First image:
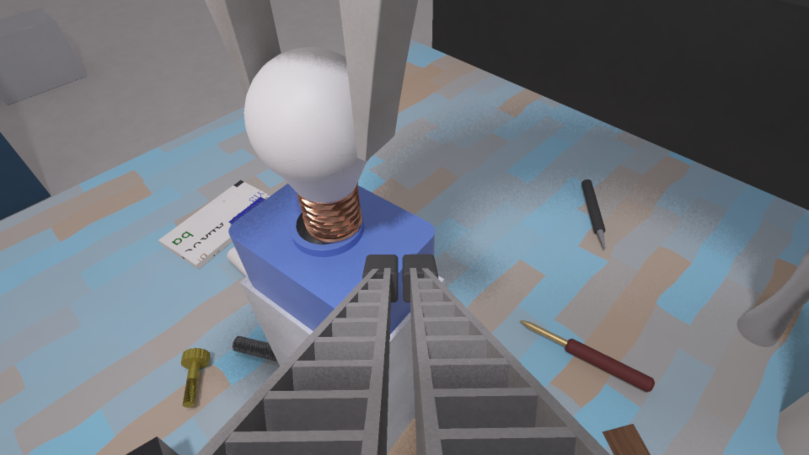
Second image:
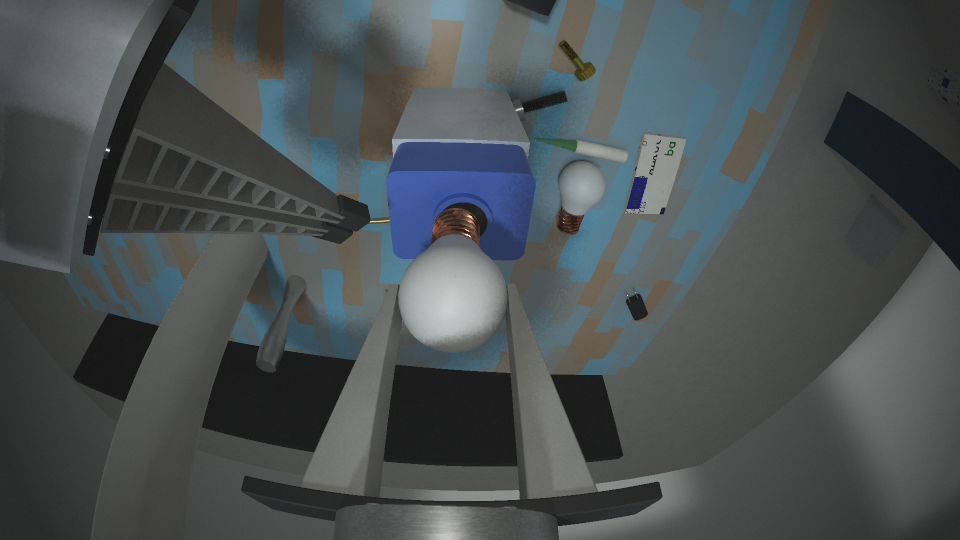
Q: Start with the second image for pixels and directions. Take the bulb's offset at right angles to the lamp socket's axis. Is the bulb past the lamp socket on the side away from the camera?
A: Yes
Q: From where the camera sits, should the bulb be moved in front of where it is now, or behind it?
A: in front
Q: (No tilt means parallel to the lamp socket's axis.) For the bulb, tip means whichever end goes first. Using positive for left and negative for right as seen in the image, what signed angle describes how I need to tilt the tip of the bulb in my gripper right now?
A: 2°
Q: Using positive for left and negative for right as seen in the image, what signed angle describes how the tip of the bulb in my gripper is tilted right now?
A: -2°
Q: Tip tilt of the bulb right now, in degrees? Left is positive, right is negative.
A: -2°
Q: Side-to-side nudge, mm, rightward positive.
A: 3.5 mm
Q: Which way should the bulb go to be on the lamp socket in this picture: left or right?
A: right
